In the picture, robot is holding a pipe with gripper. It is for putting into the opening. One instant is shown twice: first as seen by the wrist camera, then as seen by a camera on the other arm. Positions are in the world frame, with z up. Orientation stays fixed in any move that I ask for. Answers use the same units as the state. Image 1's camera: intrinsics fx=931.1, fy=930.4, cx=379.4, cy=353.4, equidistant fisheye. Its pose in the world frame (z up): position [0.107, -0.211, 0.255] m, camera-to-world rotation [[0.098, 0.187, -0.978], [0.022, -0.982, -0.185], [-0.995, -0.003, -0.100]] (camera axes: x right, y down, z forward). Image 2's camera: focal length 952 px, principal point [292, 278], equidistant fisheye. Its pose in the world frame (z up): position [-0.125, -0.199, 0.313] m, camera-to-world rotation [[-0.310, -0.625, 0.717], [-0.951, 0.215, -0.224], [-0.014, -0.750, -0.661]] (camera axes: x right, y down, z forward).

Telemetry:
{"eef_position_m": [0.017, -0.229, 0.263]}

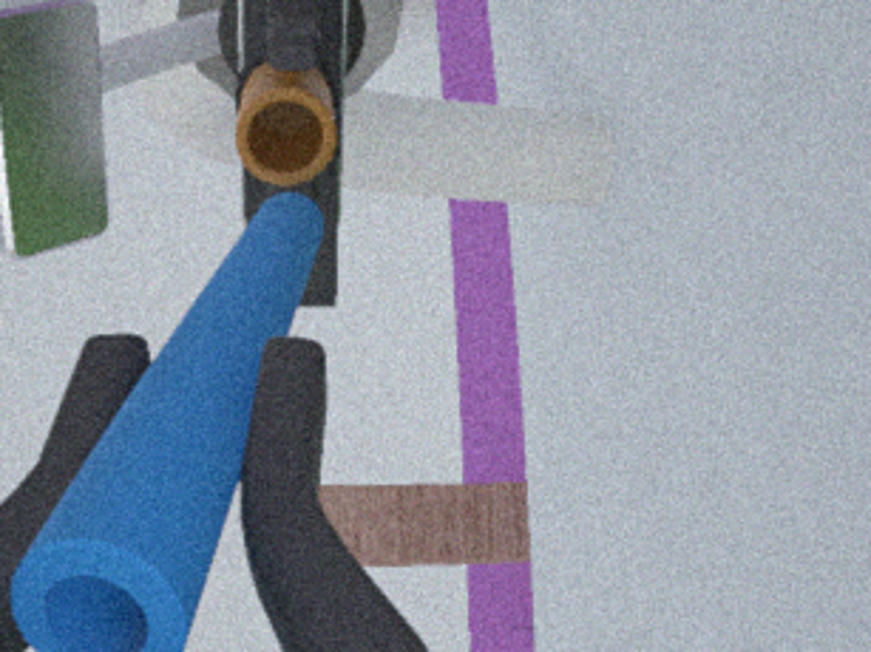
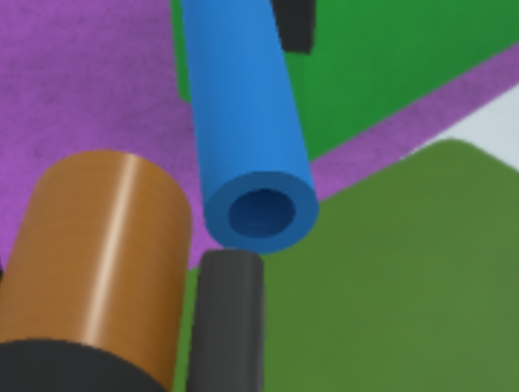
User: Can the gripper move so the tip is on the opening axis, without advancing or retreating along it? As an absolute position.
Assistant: [0.022, -0.215, 0.264]
